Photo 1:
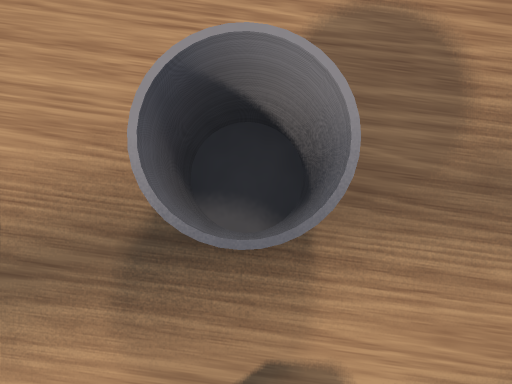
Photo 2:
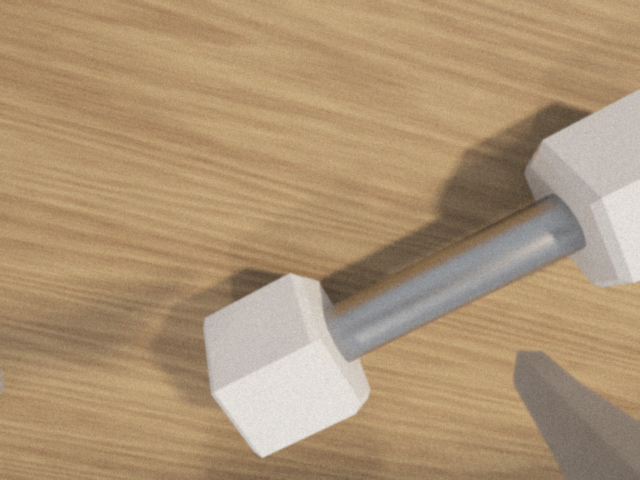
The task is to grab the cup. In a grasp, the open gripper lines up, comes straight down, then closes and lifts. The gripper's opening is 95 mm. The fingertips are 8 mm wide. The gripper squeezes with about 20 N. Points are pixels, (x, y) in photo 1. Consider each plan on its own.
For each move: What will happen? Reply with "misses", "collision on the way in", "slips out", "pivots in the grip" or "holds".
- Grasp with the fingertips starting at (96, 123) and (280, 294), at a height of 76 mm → slips out
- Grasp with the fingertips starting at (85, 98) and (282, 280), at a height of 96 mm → misses
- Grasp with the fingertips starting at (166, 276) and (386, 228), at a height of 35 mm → slips out
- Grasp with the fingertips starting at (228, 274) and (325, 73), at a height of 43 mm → holds
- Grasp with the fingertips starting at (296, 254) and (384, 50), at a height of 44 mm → collision on the way in
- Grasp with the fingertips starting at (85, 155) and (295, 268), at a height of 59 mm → slips out
